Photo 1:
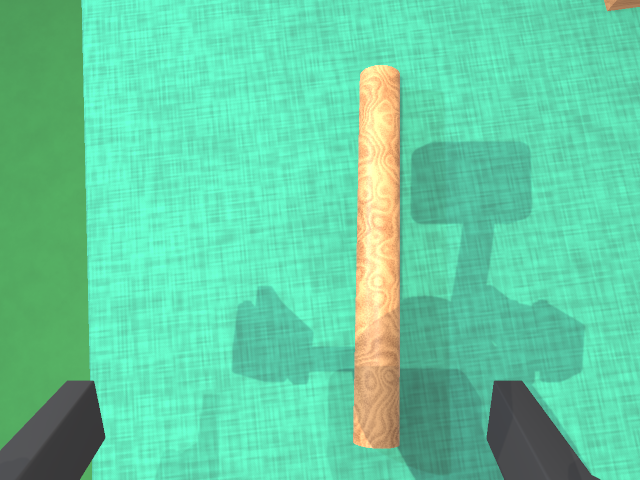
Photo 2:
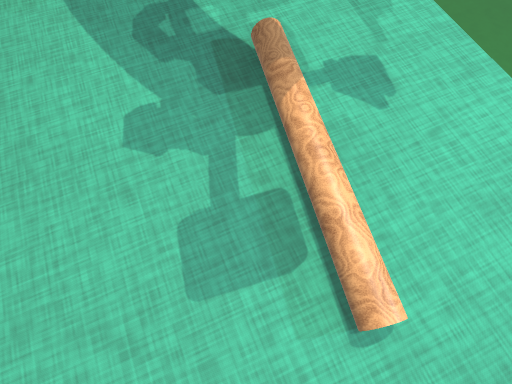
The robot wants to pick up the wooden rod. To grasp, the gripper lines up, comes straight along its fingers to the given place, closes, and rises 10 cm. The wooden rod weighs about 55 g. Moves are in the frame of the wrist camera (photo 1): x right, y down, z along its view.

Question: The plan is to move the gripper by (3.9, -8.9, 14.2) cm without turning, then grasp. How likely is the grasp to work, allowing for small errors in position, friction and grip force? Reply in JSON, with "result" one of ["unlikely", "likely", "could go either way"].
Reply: {"result": "likely"}

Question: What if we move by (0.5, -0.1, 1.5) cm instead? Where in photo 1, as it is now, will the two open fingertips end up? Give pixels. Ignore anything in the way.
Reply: (141, 389) and (489, 389)

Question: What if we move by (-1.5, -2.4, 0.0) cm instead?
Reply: (44, 322) and (433, 321)
